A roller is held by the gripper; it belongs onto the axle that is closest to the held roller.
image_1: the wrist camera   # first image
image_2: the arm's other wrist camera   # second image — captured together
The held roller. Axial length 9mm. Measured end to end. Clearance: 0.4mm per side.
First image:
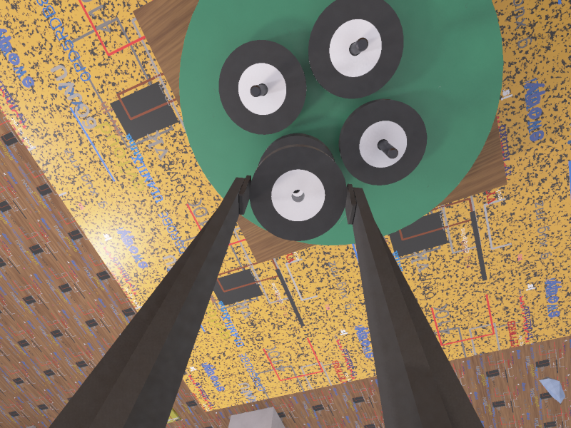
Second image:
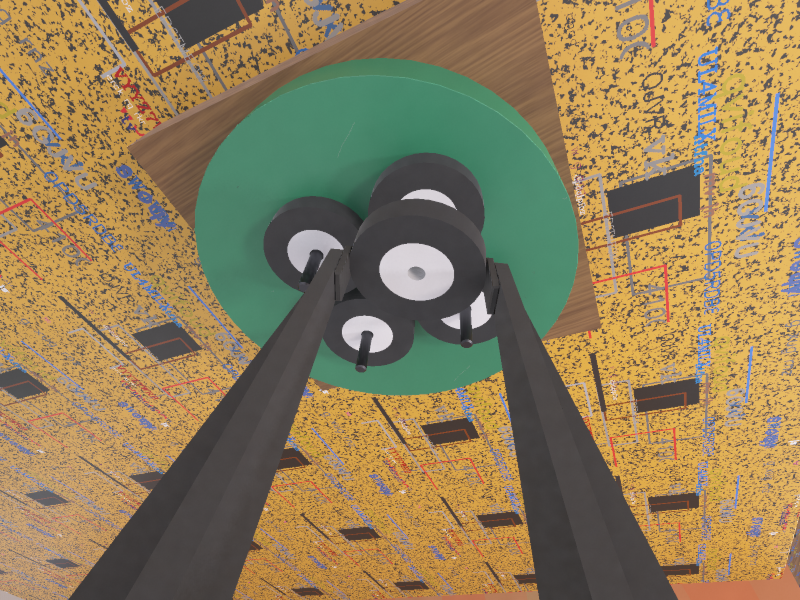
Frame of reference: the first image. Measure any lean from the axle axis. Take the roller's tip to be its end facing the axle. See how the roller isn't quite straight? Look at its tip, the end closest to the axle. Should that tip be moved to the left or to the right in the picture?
Right
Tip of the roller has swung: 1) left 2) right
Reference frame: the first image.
1
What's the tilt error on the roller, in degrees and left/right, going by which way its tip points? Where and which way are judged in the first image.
3.3° left
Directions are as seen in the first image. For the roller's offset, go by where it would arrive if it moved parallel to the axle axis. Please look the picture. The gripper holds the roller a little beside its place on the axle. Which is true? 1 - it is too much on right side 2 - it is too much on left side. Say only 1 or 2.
1
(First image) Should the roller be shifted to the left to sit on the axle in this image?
Yes
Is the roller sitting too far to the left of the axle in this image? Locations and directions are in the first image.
No
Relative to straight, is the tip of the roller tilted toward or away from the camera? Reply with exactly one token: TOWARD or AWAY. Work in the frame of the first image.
AWAY
